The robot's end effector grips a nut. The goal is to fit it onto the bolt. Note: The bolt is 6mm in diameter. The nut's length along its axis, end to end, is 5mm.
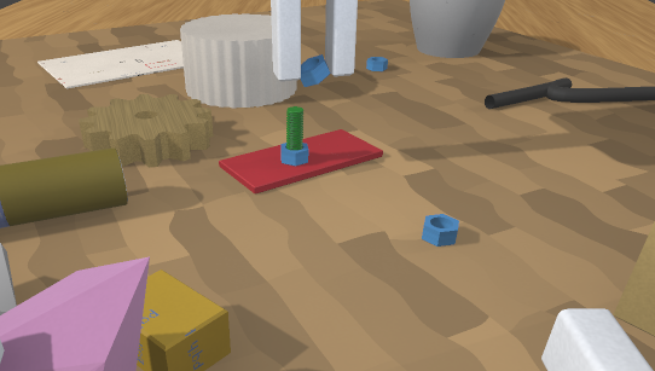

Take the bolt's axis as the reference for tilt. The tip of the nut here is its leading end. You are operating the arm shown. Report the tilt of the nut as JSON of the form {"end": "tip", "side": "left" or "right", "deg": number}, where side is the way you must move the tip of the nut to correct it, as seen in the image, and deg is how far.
{"end": "tip", "side": "left", "deg": 27.1}
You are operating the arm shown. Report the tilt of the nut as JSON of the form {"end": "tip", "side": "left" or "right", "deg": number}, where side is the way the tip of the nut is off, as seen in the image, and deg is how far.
{"end": "tip", "side": "right", "deg": 27.1}
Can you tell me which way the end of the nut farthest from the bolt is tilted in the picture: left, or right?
Left
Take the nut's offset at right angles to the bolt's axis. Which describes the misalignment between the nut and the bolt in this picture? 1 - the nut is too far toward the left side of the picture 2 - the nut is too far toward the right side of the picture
2
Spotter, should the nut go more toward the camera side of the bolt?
Yes
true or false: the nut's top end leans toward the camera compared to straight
true
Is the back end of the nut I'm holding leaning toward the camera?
Yes.
